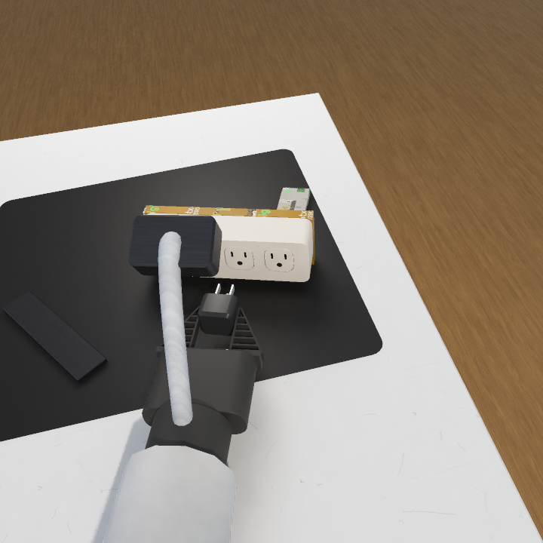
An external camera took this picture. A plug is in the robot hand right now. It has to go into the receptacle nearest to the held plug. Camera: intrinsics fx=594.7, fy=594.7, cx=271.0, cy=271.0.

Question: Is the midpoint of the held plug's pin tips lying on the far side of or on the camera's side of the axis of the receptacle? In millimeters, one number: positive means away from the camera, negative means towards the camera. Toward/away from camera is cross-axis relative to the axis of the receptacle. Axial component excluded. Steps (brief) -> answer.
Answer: Tip at (227,290), receptacle at (239,258)
Gap along the axis ≈ 39.1 mm
Pushed straight in, it lands at (235,260)
Its miss has a component of 3.1 px away from the camera
Scale that way ≈ 0.75 px/mm
Offset = 3.1 / 0.75 = 4.1 mm
So: 4.1
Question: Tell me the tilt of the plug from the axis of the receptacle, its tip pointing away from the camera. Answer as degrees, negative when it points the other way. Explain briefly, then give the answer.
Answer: If it were straight, the plug would be seen about 48° from end-on
It's seen about 49° from end-on
Its rear end leans 49 - 48 = 1° away from the camera, so its tip points towards the camera
So: -1
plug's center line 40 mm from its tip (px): (216,324)
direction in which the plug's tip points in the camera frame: [0.18, -0.70, 0.69]
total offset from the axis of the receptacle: 5.3 mm
